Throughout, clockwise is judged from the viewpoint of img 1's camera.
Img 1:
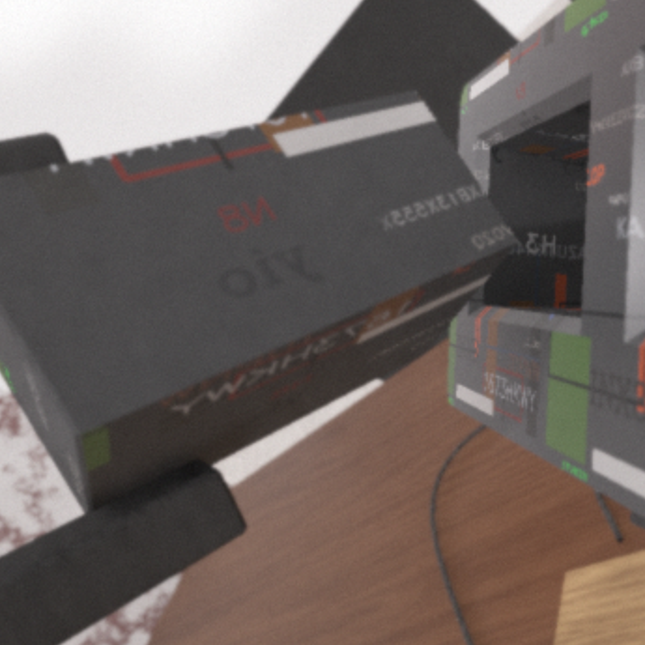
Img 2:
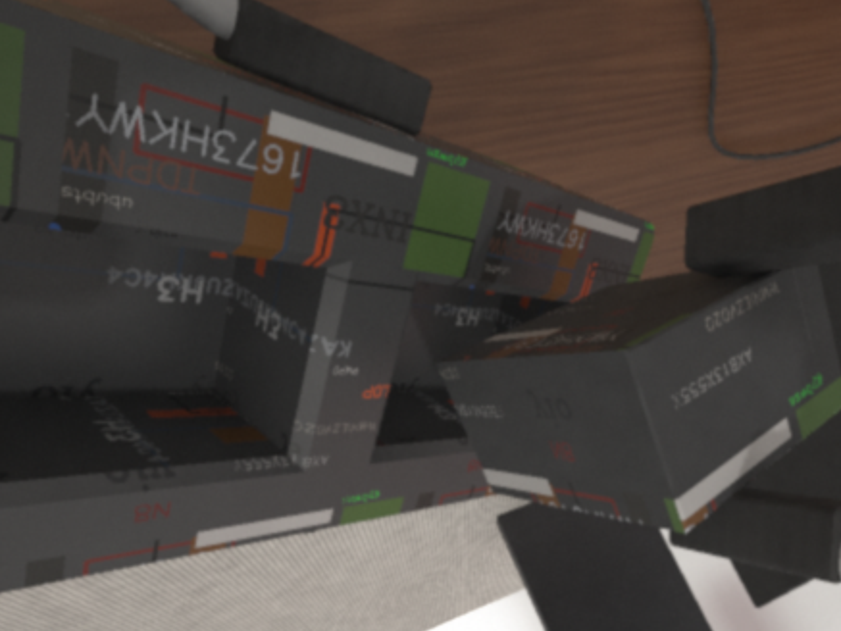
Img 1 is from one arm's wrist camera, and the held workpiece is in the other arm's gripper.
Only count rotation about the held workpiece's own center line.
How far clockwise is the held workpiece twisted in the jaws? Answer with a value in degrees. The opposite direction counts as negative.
-28
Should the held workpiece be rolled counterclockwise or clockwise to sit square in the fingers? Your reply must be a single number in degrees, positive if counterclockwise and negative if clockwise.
-28
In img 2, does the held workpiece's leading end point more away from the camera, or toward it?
away
